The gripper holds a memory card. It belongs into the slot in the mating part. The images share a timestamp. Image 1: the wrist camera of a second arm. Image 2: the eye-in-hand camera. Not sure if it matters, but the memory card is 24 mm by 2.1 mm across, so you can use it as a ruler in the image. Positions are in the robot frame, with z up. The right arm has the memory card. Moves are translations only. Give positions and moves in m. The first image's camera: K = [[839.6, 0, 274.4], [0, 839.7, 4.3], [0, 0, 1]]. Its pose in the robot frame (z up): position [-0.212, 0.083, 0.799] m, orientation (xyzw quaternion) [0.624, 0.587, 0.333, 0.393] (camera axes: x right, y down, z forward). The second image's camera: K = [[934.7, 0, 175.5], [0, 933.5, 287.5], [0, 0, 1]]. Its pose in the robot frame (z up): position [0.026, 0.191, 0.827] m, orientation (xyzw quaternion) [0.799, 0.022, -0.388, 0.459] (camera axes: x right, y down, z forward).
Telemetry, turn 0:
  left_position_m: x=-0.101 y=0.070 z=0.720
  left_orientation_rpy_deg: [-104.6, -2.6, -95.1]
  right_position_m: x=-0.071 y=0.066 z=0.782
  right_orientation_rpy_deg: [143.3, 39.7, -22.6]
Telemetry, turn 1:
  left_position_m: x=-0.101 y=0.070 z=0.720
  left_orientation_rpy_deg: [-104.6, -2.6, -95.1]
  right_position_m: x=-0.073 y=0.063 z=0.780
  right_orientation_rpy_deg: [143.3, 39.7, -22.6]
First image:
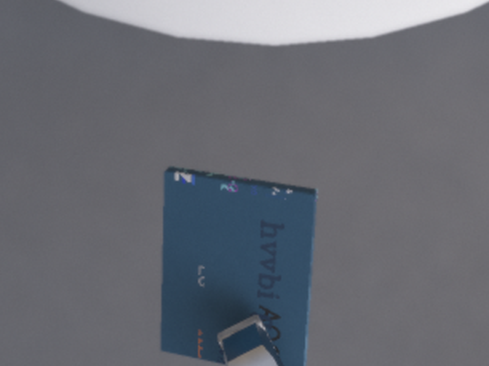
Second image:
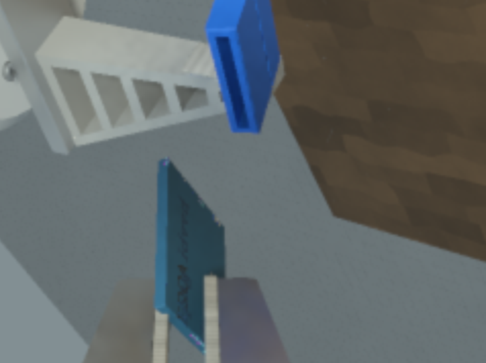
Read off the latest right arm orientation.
[143.3, 39.7, -22.6]
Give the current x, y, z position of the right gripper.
x=-0.073 y=0.063 z=0.780
